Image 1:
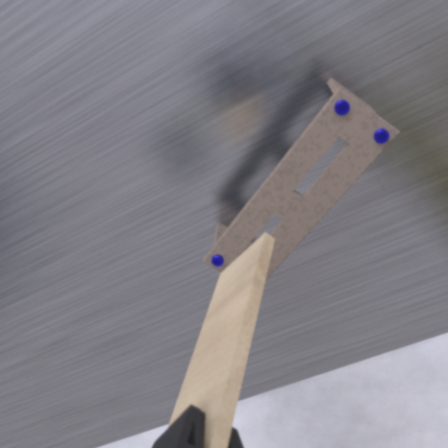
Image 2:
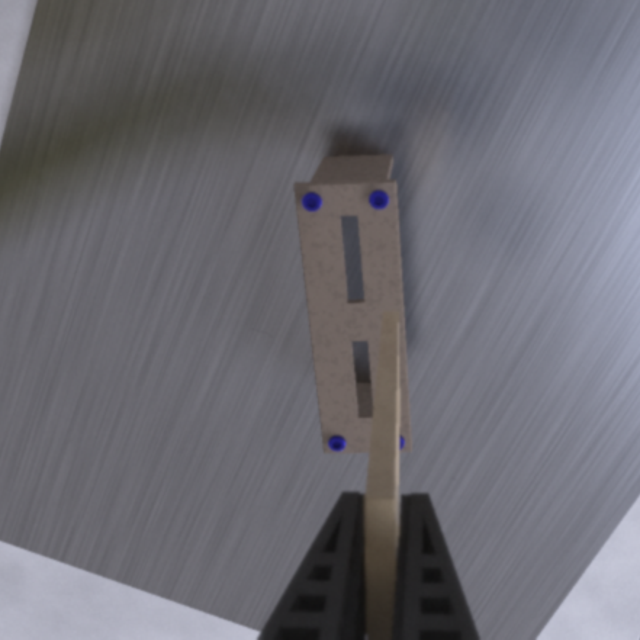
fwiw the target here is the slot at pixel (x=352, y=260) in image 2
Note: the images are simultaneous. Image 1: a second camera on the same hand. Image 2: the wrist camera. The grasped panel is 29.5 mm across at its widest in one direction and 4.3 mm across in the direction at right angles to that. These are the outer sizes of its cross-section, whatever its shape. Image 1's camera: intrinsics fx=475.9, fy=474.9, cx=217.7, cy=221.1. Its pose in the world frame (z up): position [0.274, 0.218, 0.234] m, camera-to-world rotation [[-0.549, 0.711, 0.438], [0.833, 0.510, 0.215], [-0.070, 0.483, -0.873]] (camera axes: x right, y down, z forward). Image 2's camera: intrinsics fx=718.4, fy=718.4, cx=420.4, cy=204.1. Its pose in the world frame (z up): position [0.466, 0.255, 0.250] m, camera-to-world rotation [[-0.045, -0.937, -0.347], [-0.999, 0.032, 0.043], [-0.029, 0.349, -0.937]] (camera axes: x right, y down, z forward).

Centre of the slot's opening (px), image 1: [259, 240]
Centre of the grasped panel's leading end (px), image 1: [246, 256]
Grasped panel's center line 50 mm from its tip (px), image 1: [215, 363]
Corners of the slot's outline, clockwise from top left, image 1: [273, 214], [284, 220], [245, 265], [235, 259]
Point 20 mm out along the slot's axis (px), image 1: [259, 264]
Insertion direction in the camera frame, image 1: [0.07, -0.48, 0.87]
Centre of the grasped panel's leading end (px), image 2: [391, 363]
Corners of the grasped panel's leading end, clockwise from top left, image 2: [382, 311], [398, 310], [399, 414], [383, 414]
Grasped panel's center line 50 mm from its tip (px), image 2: [387, 451]
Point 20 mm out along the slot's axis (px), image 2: [344, 288]
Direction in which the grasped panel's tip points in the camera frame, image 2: [-0.02, -0.15, 0.99]
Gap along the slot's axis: 42 mm
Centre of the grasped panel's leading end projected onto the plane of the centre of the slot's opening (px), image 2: [400, 292]
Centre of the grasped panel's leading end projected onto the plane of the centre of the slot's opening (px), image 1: [248, 206]

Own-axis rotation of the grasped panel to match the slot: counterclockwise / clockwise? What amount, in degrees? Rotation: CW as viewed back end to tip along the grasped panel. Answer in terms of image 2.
Counterclockwise, 2°

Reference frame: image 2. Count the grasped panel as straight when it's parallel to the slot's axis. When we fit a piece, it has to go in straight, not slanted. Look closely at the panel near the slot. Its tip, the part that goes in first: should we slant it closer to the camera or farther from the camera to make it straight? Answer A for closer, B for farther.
A

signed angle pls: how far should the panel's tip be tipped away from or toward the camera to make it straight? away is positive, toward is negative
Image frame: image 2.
-12°

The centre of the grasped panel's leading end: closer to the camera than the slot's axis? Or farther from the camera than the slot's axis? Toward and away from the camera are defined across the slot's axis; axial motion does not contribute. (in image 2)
Farther

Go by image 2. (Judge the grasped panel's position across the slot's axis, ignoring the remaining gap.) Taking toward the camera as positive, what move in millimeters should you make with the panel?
8 mm

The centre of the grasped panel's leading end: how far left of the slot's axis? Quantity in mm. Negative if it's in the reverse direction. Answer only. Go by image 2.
-17

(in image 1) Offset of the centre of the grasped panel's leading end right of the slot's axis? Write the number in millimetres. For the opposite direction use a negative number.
-5

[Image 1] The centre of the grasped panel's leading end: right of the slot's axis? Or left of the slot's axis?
Left

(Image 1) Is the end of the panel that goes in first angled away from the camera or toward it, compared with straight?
toward
